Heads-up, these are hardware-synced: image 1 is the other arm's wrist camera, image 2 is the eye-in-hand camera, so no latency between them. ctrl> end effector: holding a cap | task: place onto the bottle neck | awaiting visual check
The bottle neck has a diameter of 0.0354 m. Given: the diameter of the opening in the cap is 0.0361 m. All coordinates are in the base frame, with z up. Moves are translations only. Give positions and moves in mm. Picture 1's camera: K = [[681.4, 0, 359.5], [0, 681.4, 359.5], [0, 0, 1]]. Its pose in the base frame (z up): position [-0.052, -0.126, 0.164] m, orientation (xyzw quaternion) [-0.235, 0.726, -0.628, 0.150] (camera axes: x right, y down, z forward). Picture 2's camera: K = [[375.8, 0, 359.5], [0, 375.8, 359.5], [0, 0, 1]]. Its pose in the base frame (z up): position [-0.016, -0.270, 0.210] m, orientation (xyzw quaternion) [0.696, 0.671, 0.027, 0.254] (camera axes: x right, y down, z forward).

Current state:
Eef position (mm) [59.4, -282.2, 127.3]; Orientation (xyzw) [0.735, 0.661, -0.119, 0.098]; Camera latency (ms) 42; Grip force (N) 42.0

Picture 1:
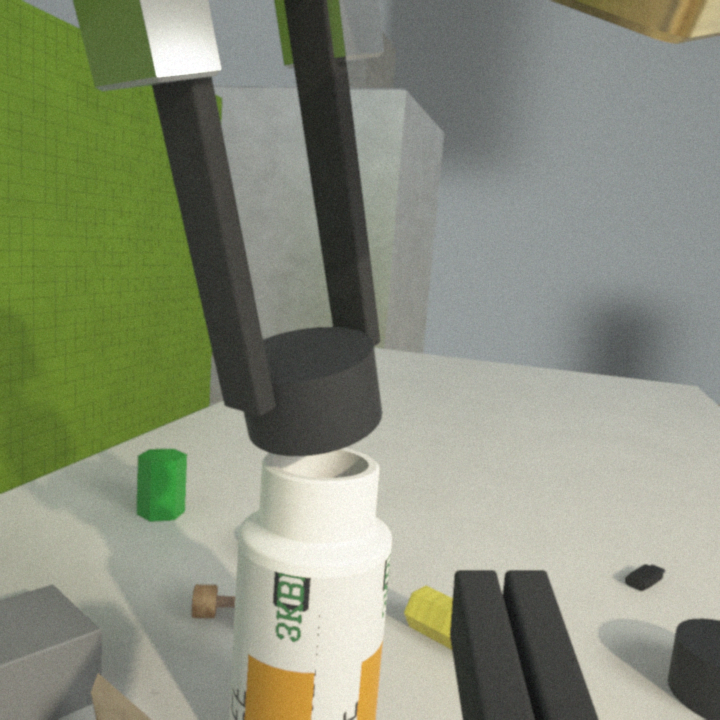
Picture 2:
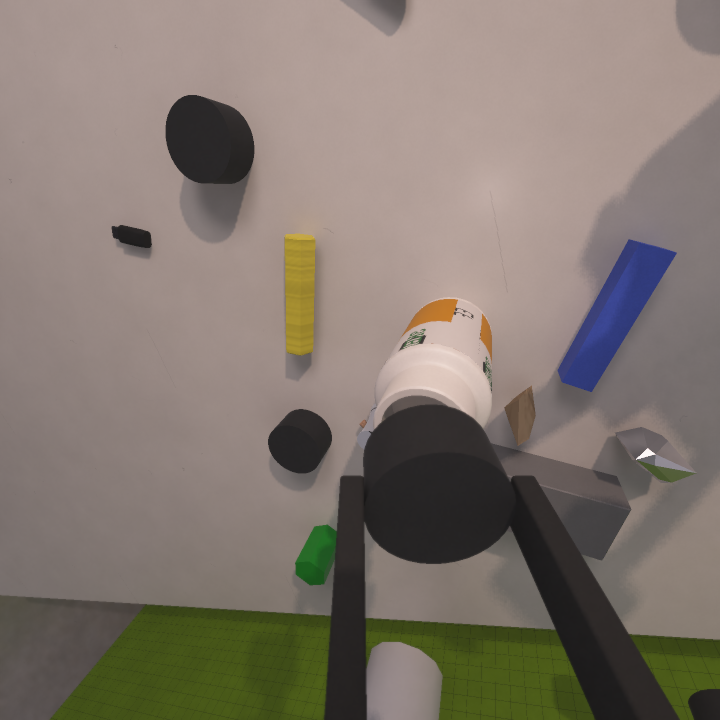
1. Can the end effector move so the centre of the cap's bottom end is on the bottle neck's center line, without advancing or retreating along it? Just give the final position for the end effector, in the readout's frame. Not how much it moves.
[58.8, -285.9, 127.3]

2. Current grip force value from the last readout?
42.0 N
